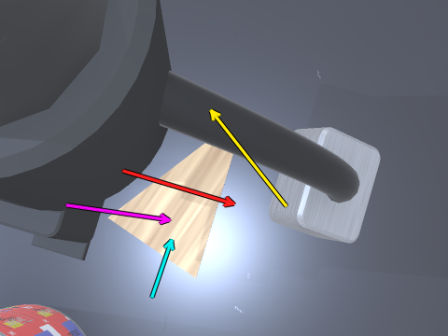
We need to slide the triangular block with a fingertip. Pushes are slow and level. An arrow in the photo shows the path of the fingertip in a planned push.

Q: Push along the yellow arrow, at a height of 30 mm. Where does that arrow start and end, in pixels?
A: From [285, 205] to [211, 111]

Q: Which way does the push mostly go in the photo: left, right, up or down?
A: up

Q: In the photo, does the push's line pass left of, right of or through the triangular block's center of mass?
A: Right of it

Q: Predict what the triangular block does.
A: It slides, and turns counterclockwise by about 25° (seen from above).
